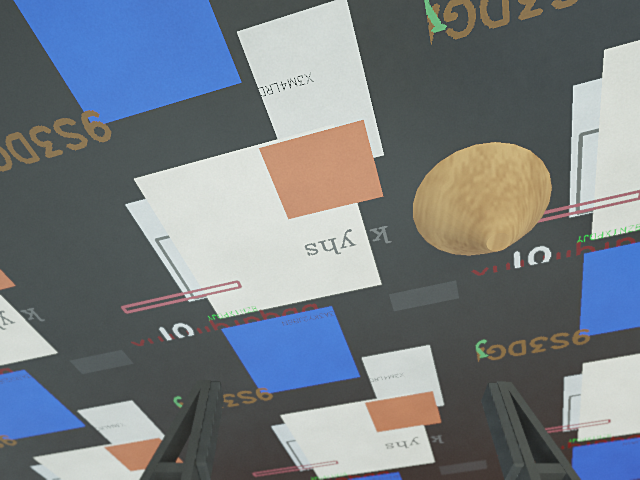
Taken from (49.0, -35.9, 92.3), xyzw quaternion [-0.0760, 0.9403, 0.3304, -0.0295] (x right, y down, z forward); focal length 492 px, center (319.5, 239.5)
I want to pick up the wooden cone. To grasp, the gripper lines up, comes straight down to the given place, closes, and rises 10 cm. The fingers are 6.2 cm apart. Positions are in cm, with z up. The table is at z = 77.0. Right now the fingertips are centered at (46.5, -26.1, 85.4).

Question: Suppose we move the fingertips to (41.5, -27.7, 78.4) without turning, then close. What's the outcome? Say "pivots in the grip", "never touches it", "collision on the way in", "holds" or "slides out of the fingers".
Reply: slides out of the fingers

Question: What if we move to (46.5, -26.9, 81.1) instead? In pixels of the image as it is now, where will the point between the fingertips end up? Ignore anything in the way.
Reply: (351, 245)
